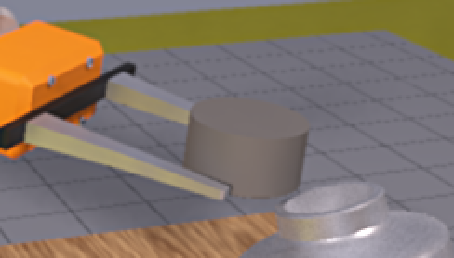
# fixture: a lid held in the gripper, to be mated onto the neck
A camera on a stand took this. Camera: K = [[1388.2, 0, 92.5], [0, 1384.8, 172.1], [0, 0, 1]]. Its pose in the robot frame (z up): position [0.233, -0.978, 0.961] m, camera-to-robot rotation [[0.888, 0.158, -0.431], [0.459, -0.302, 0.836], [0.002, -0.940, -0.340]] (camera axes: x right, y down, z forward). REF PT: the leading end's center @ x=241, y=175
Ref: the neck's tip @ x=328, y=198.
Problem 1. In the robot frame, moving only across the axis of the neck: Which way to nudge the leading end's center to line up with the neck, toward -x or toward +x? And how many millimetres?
37.1 mm +x
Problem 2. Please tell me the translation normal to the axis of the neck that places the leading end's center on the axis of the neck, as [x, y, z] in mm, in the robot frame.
[37.1, -1.4, 10.1]
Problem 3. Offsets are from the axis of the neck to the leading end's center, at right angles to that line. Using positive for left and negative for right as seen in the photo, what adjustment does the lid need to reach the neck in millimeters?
-34.7 mm
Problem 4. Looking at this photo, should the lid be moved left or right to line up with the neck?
It should be moved right.
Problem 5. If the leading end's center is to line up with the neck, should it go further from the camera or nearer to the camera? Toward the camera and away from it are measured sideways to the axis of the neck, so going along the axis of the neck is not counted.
Nearer
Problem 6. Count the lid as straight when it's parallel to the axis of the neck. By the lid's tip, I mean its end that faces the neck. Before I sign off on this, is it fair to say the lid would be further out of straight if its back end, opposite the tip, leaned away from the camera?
No
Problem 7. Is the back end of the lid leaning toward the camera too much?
Yes
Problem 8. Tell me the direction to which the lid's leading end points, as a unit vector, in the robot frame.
[-0.10, -0.02, -1.00]
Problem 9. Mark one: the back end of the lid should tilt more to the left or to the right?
left
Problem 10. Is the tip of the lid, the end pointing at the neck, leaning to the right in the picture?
No
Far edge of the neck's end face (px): x=324, y=185
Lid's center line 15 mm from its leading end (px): x=246, y=143
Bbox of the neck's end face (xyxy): [276, 181, 381, 216]
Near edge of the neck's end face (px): x=333, y=212
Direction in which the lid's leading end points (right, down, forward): [-0.10, 0.92, 0.37]
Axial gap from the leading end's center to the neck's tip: 13.9 mm
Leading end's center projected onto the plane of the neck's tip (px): x=247, y=204
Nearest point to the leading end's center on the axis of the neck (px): x=322, y=167
